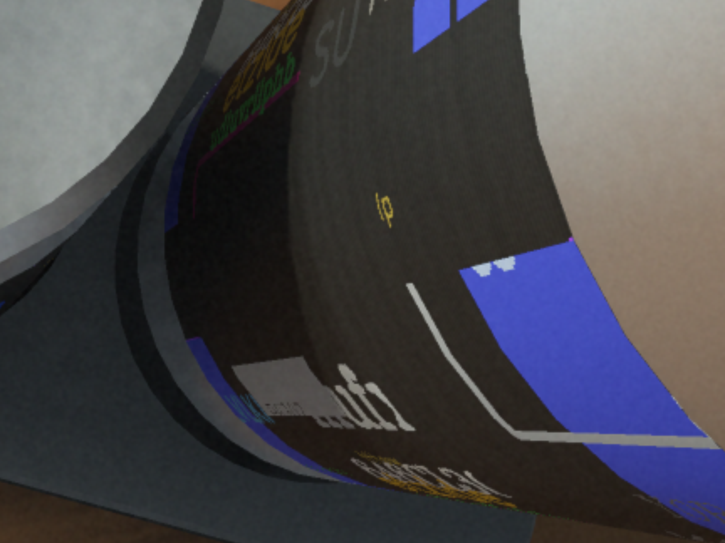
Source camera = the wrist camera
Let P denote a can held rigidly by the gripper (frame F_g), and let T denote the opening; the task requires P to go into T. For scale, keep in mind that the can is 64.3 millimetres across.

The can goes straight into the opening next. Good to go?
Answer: Yes. It's lined up and straight, so guide it straight in.
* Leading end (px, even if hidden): (348, 261)
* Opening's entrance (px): (320, 273)
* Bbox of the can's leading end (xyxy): [150, 61, 537, 465]
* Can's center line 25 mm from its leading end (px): (432, 232)
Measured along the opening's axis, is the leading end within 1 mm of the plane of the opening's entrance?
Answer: No
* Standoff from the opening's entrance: 11 mm
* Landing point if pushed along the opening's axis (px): (321, 271)
